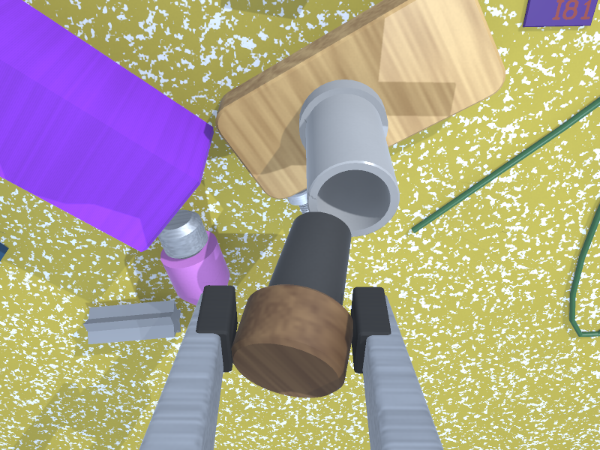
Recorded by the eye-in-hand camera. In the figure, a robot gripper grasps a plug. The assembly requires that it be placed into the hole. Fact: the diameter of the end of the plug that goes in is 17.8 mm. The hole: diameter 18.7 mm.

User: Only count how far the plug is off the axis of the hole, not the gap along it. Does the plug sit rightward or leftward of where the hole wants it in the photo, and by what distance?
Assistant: Leftward, 8.8 mm

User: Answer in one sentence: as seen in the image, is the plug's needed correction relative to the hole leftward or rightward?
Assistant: Its needed correction is rightward.

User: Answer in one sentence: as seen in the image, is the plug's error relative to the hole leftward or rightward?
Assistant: Its error is leftward.

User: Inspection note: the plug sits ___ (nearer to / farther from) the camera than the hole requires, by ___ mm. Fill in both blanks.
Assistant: Farther from, 6.2 mm

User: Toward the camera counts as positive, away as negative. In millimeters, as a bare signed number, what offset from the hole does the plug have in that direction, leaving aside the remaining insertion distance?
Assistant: -6.2

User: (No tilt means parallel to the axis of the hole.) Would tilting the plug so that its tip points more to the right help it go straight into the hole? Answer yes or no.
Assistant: no

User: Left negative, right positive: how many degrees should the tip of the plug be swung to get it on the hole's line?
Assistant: -14°

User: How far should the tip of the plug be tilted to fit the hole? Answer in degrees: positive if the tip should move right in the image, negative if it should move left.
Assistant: -14°

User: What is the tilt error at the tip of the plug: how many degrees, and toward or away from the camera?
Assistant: 11° toward the camera

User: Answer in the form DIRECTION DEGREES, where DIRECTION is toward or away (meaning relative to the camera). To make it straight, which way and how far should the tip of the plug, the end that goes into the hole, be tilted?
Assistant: away 11
